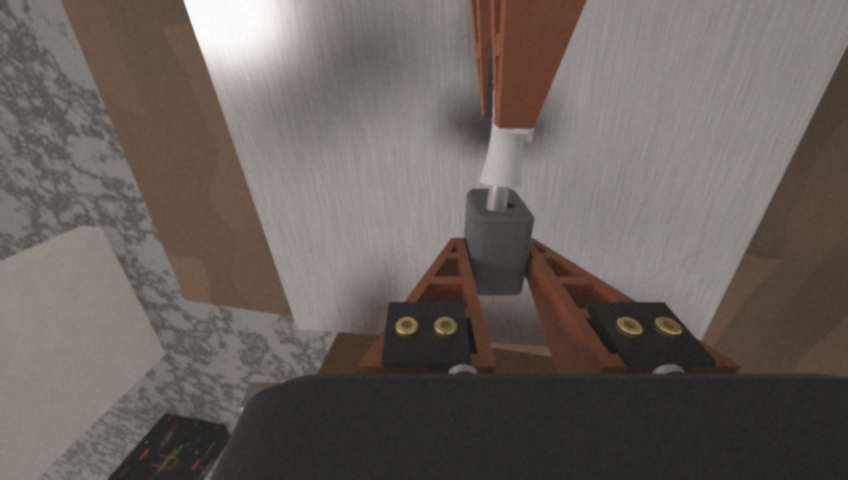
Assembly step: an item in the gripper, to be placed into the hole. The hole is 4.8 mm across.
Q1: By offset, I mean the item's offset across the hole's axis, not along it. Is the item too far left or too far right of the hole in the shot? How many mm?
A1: Left, 2.8 mm
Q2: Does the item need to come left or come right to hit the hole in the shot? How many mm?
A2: Right, 2.8 mm
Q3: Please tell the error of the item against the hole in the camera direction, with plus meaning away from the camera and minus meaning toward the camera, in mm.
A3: -30.0 mm
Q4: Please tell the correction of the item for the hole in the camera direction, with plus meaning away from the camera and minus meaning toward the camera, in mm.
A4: +30.0 mm
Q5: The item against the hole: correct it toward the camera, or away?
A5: away
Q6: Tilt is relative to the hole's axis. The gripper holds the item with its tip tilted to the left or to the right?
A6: The tip is tilted to the left.
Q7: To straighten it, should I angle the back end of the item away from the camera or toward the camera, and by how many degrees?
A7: Toward the camera, 12 degrees
